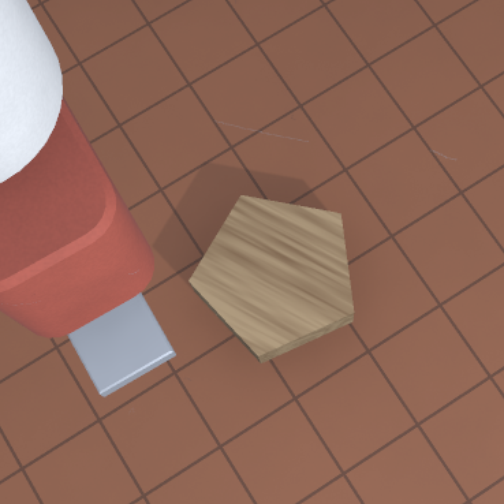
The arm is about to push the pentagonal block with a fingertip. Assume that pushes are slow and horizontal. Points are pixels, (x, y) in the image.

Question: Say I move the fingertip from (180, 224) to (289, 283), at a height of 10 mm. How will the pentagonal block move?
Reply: It slides along with almost no turn.

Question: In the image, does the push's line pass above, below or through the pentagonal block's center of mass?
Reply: Through it

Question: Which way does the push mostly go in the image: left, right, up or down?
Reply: right
